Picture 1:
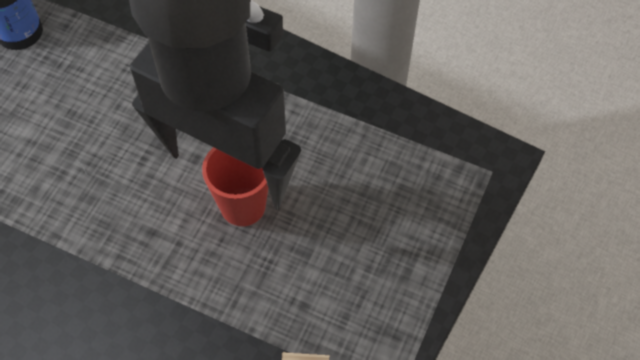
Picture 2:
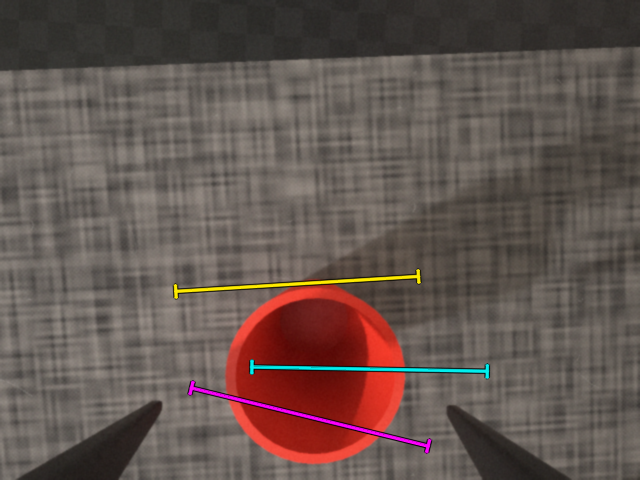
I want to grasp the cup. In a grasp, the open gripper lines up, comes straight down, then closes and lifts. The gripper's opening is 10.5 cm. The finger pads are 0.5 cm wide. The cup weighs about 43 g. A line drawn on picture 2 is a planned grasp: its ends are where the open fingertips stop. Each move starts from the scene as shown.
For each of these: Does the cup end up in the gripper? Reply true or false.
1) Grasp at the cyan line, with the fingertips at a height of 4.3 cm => false
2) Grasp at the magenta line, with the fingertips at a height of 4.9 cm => false
